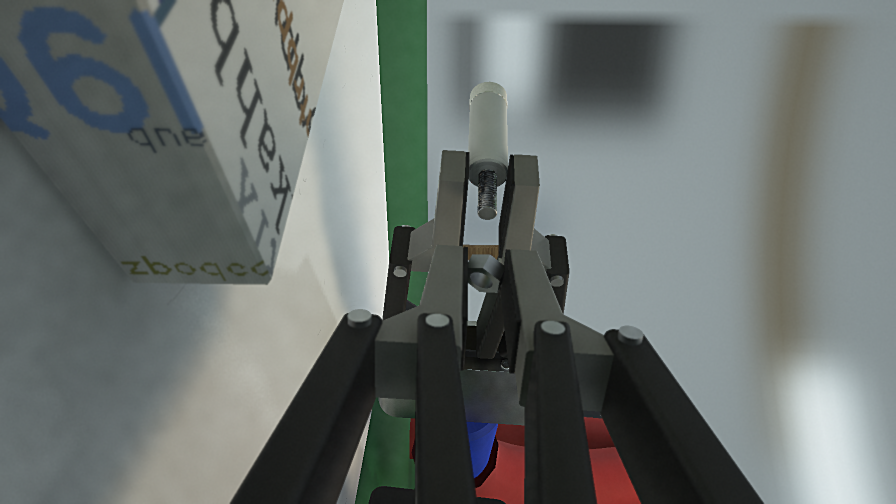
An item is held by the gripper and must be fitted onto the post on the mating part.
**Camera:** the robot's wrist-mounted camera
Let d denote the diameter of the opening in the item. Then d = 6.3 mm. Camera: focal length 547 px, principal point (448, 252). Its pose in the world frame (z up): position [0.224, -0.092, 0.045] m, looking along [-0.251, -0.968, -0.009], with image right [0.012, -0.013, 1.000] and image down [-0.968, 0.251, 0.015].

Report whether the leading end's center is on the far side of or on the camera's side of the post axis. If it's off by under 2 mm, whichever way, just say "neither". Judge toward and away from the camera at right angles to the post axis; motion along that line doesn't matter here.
Camera's side
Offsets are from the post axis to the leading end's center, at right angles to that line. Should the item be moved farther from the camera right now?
Yes
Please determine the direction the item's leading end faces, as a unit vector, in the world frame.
[0.56, -0.73, 0.39]
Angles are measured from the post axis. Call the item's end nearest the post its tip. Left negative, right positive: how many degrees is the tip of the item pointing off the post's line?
21°
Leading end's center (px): (488, 266)
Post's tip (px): (487, 213)
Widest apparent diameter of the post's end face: 19 px
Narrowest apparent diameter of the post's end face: 13 px
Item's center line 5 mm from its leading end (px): (481, 280)
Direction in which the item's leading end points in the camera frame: [0.41, -0.72, 0.56]
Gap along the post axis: 22.3 mm
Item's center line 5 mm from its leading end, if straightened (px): (488, 281)
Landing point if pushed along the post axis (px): (488, 205)
